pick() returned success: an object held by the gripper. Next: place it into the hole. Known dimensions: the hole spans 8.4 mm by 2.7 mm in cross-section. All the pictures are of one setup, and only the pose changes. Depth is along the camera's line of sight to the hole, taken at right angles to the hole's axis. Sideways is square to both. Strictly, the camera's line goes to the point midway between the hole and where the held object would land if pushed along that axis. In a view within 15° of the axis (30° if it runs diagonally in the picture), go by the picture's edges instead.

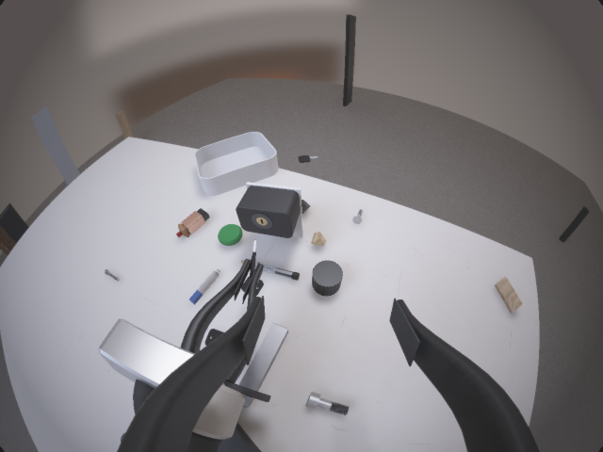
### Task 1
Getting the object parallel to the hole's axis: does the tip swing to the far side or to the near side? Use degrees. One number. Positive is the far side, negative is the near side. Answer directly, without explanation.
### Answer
5.0
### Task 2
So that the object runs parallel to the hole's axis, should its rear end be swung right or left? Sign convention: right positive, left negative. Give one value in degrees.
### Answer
-16.5
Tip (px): (255, 239)
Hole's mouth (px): (261, 221)
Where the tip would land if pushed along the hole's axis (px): (262, 221)

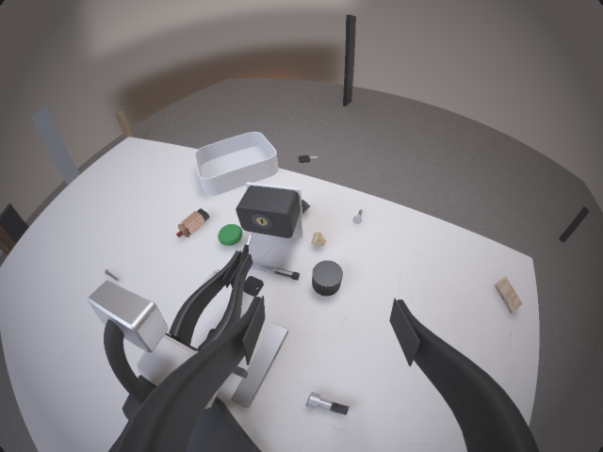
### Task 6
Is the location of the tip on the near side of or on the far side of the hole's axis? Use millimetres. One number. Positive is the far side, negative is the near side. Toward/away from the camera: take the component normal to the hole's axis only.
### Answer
20
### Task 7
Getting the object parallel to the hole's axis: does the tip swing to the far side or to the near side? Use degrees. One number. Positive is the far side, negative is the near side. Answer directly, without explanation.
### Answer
6.8
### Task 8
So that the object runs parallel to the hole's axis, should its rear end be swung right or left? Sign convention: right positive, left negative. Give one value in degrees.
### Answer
-5.3
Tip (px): (251, 234)
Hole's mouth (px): (261, 221)
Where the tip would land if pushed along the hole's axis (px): (254, 228)

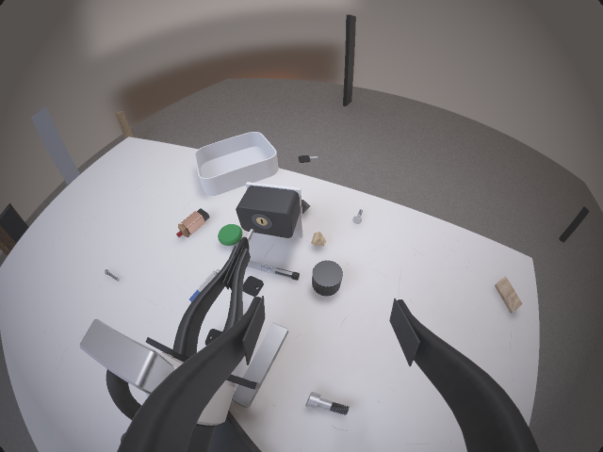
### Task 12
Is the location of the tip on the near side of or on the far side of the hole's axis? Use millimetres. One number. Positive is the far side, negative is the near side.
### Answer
-3
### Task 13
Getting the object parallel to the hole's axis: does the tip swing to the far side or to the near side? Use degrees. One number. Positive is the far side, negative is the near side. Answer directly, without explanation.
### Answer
-0.9
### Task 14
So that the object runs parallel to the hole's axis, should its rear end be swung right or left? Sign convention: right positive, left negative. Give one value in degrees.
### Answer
1.0
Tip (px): (253, 229)
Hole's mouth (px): (261, 221)
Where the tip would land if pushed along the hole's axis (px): (258, 218)

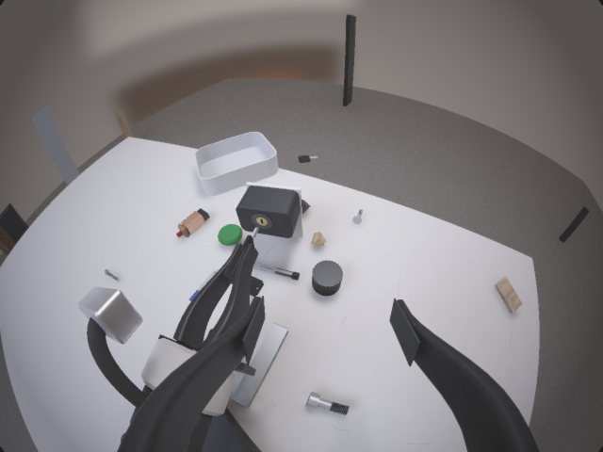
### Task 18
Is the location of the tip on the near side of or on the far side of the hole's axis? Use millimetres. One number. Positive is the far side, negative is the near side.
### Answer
3
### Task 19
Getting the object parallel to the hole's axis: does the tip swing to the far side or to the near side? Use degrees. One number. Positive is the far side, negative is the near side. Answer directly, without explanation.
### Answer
0.8
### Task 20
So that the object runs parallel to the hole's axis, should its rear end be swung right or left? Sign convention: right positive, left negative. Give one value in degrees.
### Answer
1.6
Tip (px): (257, 228)
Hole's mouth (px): (261, 221)
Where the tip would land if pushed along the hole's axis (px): (260, 222)

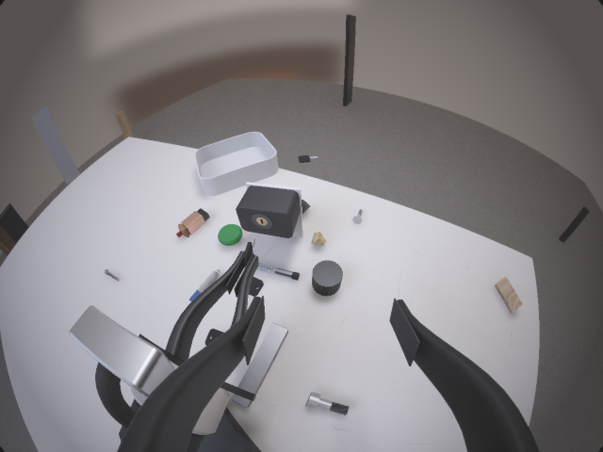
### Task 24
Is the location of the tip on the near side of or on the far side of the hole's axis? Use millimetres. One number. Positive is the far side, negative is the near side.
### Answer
2
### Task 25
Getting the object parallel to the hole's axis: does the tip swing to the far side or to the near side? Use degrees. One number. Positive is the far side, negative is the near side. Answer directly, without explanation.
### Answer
-19.5
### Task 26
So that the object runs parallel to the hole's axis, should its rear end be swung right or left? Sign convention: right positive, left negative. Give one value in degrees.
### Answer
-3.7
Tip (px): (254, 239)
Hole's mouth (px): (261, 221)
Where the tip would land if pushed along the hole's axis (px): (262, 222)
